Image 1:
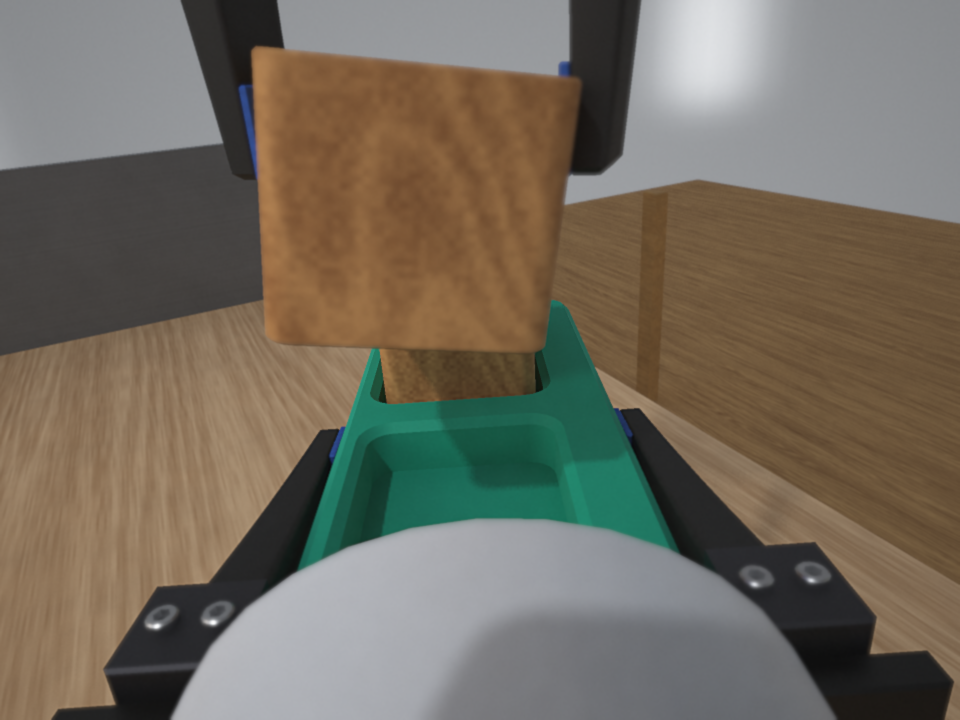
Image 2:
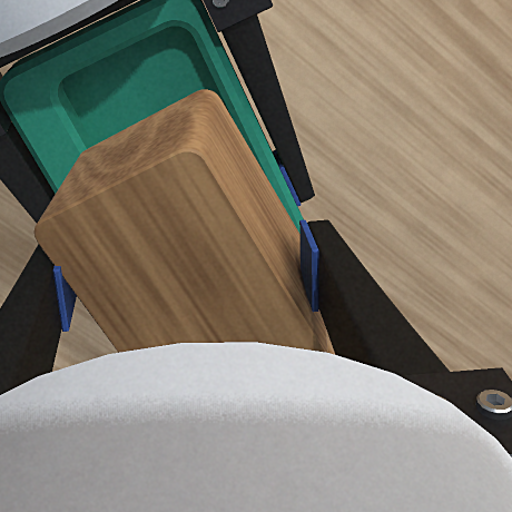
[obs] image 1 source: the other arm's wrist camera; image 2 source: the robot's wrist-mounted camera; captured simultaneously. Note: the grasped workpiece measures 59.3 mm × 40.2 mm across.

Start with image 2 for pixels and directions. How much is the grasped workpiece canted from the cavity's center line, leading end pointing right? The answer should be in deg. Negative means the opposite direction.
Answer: 8.1
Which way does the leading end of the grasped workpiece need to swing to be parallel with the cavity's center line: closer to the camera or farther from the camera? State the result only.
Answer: Farther
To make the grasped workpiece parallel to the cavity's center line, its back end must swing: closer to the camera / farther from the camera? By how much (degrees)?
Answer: Closer, 3.2°
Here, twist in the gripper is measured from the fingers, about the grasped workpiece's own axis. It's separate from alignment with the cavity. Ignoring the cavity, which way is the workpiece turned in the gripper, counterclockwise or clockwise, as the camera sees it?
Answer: It's turned counterclockwise in the gripper.
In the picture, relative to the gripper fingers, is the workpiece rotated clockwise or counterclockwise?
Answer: It's rotated counterclockwise.
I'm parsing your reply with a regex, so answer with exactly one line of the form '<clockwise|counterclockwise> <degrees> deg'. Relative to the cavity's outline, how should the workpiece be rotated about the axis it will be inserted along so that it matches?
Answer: clockwise 4.8 deg
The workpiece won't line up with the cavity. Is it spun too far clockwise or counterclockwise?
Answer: It's spun 4.8° too far counterclockwise.
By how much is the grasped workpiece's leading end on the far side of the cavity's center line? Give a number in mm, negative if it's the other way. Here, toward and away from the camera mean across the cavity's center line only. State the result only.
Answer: 5
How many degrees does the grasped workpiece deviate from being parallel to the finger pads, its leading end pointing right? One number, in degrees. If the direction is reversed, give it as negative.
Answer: 8.2
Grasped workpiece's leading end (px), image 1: [407, 286]
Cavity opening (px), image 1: [459, 501]
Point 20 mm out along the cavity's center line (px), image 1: [450, 410]
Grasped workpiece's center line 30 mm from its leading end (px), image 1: [415, 109]
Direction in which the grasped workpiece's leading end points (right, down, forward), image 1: [-0.09, 0.91, 0.40]
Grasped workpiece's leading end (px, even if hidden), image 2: [201, 217]
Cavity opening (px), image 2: [164, 146]
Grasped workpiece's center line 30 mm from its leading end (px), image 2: [188, 283]
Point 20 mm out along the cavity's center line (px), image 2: [164, 169]
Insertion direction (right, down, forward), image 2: [-0.04, -0.35, 0.93]
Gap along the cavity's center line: 41 mm
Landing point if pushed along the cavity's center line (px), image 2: [195, 161]
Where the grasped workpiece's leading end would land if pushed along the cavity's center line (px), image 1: [429, 478]
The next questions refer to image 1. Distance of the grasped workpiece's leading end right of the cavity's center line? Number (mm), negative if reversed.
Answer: -5
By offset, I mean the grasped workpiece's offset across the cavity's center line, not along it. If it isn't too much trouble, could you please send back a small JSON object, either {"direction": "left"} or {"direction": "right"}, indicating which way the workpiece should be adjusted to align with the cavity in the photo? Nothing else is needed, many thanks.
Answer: {"direction": "right"}
